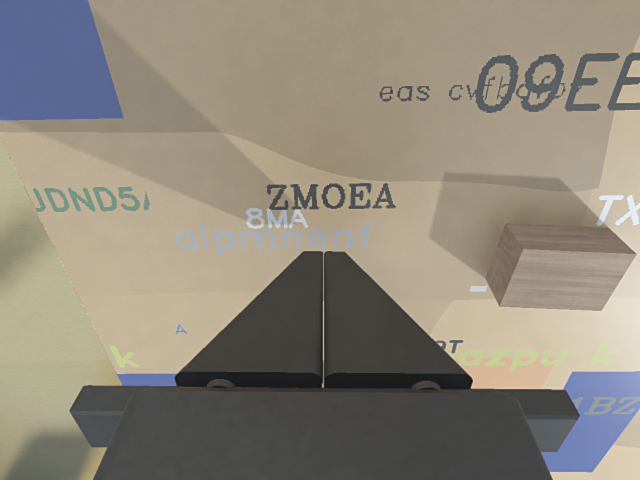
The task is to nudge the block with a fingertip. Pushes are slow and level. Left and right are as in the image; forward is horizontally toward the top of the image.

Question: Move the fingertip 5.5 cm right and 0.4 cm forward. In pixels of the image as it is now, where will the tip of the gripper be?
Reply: (522, 250)

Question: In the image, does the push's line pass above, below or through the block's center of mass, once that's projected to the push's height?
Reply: Above it

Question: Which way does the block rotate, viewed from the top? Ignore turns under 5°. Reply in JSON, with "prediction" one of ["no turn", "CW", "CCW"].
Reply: {"prediction": "CW"}
